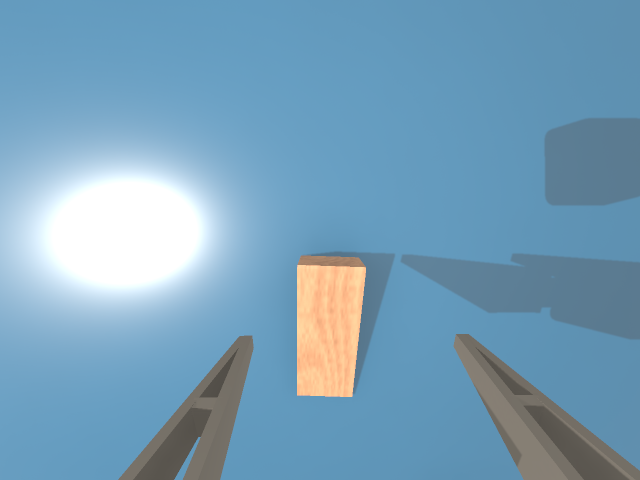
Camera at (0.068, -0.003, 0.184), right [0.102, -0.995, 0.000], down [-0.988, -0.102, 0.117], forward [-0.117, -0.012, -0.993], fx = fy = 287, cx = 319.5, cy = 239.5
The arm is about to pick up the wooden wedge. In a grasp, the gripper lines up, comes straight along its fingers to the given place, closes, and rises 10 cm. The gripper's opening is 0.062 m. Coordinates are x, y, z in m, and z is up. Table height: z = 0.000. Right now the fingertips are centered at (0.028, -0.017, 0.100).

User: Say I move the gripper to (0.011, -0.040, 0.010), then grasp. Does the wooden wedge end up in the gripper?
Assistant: No

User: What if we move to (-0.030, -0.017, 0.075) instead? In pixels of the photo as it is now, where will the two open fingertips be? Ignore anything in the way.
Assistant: (256, 447) and (405, 446)

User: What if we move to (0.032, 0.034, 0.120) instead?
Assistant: (19, 345) and (282, 343)
